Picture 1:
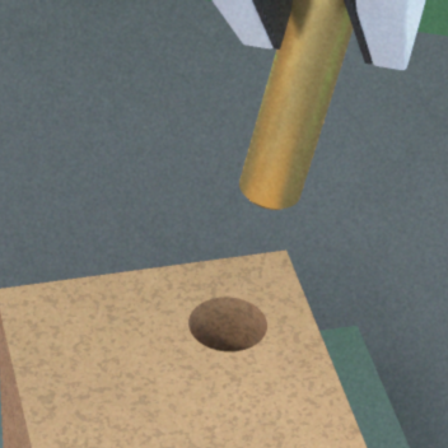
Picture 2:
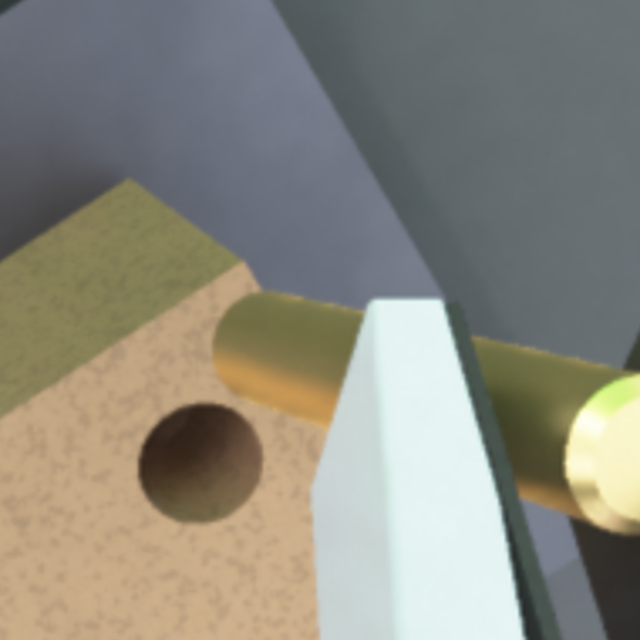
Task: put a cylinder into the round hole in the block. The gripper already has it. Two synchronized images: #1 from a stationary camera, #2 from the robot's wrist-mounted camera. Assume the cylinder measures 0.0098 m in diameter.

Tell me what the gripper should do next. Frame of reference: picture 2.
Tilt the cylinder's tail end 8° left and 7° down in the image, pivoting on its tip. Move the cylinder 15.5 mm down in the image. Then slide it straight in.
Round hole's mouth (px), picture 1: (227, 324)
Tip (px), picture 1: (268, 194)
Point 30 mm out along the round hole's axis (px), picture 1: (239, 174)
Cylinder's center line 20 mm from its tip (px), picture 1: (300, 87)
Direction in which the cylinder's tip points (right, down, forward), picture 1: [-0.16, 0.73, 0.66]
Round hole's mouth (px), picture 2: (200, 464)
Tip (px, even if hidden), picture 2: (258, 345)
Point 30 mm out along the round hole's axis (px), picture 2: (302, 580)
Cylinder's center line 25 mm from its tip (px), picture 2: (405, 387)
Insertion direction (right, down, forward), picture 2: [-0.08, -0.23, 0.97]
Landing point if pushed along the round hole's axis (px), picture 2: (212, 306)
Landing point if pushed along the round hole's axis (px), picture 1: (261, 262)
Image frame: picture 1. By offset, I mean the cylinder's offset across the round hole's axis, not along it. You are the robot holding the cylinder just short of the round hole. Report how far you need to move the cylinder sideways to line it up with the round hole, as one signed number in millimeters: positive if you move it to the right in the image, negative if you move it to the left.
-4.6 mm
